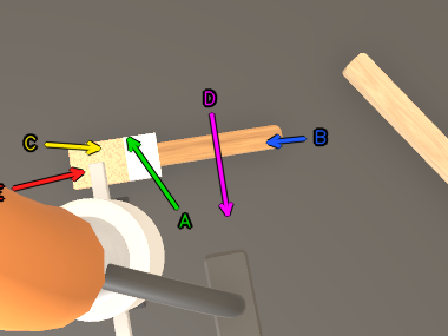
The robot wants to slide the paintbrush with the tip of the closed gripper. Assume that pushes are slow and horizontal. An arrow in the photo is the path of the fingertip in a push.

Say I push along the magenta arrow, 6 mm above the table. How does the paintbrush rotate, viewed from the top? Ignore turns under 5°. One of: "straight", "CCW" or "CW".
CW
